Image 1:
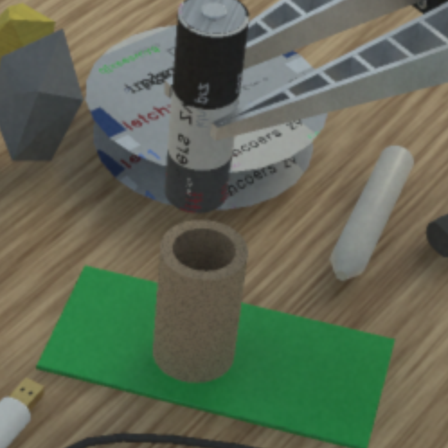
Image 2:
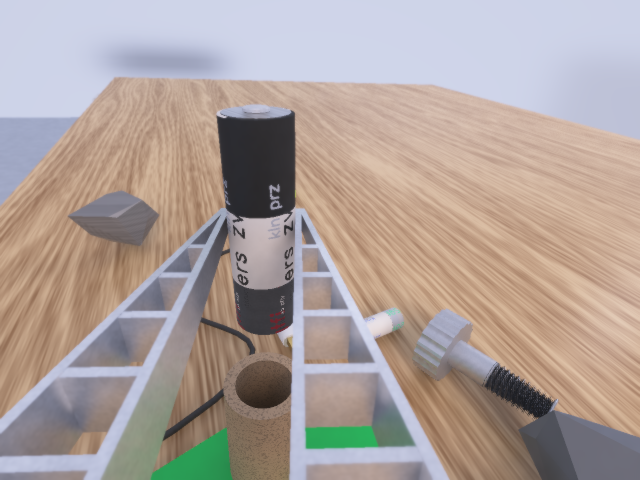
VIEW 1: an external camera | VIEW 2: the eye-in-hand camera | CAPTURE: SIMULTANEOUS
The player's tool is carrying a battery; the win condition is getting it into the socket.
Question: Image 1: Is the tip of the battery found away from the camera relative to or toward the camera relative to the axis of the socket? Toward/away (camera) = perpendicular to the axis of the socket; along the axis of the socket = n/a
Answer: Toward

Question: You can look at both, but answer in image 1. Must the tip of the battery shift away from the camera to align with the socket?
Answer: Yes

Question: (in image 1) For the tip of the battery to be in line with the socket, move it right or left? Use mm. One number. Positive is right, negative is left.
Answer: 4.7

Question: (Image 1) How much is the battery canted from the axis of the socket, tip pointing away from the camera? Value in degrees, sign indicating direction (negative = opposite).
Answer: 3

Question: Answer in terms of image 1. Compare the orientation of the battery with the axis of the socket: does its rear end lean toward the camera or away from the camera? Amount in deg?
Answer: Toward, 3°
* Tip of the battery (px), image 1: [195, 192]
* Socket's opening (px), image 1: [204, 249]
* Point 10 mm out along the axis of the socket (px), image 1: [206, 227]
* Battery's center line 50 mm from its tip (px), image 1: [208, 69]
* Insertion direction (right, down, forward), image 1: [-0.04, 0.64, 0.77]
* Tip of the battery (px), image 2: [266, 315]
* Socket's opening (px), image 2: [264, 382]
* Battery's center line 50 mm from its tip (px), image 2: [259, 182]
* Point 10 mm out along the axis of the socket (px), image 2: [264, 364]
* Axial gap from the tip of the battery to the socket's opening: 28.3 mm
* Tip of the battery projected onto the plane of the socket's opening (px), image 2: [266, 370]
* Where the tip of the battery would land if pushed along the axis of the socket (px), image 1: [189, 255]

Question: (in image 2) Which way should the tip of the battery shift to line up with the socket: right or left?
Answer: Left
